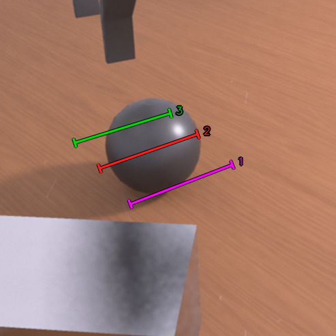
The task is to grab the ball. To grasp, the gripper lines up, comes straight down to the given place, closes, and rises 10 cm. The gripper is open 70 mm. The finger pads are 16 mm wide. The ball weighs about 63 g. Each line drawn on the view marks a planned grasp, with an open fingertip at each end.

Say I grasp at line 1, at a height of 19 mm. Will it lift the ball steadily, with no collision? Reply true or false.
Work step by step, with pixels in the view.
Open fingertips: (130, 204) and (232, 164)
Way in: clear.
The fingers overlap it by 26 mm from their tips.
They only catch its edge, so the first finger pushes it aside.
Answer: false
